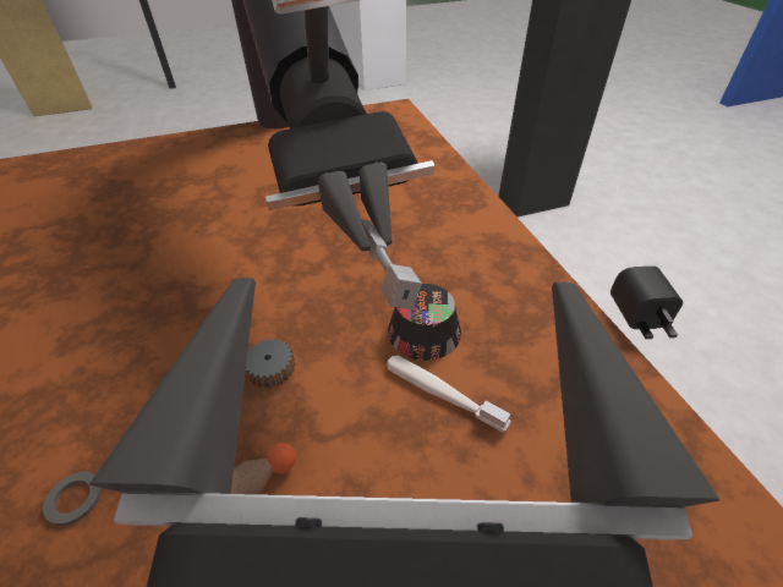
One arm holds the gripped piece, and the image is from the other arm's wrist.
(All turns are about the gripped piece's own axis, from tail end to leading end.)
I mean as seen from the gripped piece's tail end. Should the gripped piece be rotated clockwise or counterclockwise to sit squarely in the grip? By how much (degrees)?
clockwise, 25 degrees
